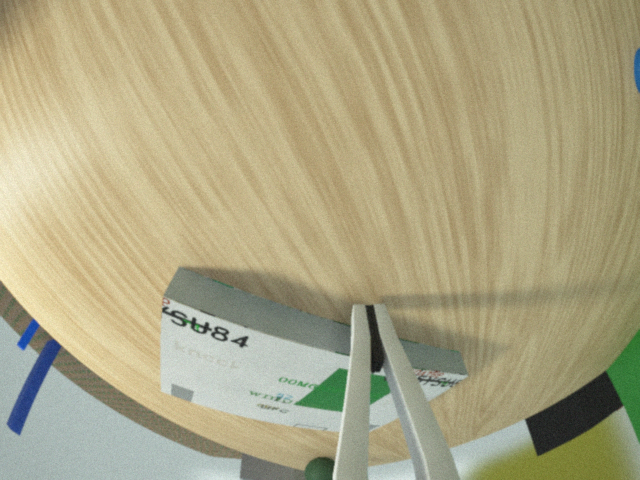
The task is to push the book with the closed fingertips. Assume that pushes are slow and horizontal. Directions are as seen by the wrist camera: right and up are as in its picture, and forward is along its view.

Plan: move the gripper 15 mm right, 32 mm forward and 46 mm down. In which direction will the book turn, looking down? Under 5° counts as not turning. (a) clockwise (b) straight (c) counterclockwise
a
